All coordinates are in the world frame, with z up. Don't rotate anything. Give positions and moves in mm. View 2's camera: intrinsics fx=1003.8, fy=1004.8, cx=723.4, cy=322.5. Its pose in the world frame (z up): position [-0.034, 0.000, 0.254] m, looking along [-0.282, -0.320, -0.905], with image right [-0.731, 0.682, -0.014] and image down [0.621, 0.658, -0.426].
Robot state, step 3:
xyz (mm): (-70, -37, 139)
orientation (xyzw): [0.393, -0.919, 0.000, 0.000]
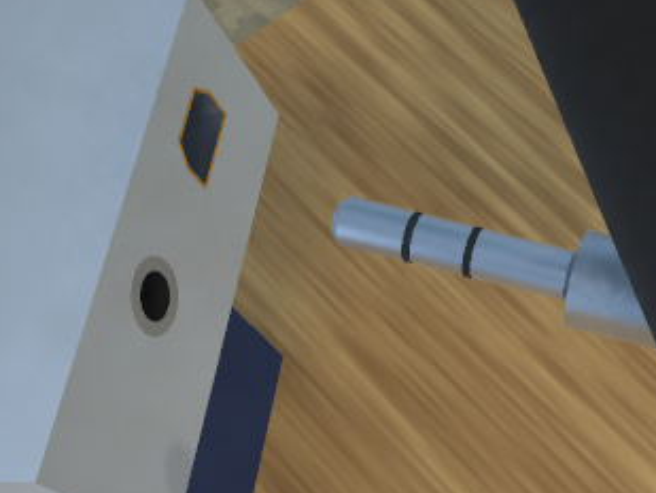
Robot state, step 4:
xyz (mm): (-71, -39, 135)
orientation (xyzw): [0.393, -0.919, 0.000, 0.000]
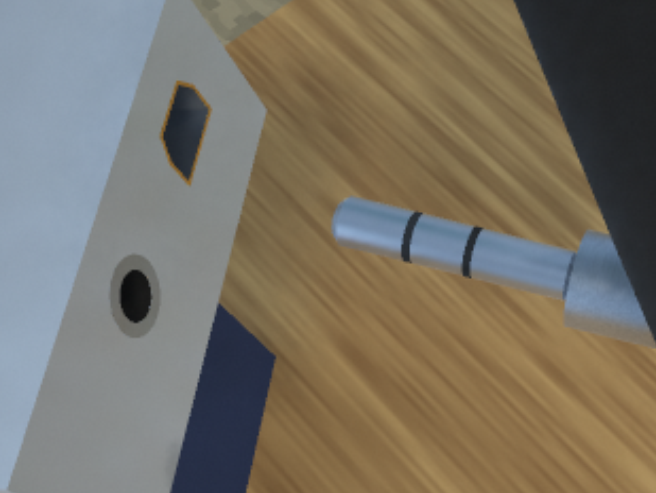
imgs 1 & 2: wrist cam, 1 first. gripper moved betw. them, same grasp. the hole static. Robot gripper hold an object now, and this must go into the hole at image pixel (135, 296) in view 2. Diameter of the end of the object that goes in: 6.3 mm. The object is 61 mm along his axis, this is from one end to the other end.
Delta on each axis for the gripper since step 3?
(-1, -2, -4)
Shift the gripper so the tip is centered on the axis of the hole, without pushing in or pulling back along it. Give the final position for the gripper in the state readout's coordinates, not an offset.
(-66, -34, 127)
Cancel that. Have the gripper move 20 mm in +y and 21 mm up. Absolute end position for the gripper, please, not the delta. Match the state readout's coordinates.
(-71, -19, 156)
